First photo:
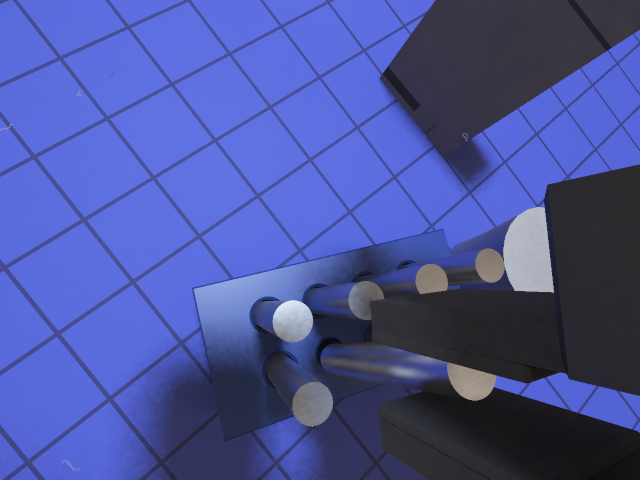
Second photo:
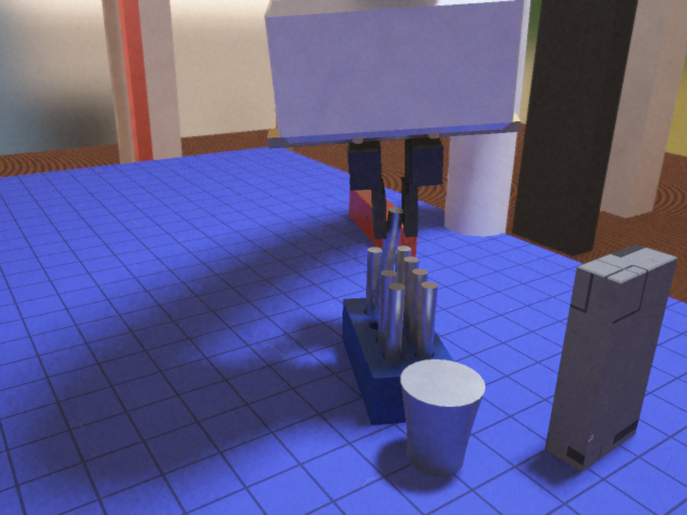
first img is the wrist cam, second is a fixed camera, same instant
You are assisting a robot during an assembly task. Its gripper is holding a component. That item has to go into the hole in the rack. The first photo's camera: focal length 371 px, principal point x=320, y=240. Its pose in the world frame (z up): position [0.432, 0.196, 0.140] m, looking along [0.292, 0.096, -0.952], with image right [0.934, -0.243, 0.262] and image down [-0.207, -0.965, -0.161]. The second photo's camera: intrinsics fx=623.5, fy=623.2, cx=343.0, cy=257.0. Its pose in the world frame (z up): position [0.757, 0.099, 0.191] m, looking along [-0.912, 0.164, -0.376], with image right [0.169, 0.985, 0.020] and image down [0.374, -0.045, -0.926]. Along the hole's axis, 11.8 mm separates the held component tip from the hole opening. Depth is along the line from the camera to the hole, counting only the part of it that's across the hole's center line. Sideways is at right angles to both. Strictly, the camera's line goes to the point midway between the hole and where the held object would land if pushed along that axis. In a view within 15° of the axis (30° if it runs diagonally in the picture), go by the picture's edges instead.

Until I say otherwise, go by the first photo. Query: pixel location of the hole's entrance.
x=332, y=353
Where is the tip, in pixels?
x=334, y=358
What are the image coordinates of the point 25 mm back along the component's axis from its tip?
x=375, y=361
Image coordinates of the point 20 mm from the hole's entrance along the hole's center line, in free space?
x=355, y=363
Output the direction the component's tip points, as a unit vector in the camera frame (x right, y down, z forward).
[-0.31, 0.27, 0.91]
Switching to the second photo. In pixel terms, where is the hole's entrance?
x=378, y=325
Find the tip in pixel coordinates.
x=379, y=303
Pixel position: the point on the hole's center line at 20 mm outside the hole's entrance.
x=380, y=292
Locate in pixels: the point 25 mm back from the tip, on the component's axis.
x=387, y=263
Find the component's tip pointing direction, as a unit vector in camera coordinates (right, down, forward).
[-0.13, 0.90, 0.43]
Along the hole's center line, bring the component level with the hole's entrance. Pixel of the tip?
x=379, y=322
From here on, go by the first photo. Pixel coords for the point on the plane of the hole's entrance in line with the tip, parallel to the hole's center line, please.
x=323, y=353
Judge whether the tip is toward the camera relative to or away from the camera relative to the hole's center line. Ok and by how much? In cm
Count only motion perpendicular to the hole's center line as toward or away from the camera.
0.28 cm toward
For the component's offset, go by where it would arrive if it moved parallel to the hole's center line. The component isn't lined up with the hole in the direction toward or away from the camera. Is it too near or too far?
Too near
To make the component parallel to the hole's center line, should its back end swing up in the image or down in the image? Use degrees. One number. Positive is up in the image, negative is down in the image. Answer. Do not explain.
-7
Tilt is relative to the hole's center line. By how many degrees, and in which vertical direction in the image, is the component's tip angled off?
7° down
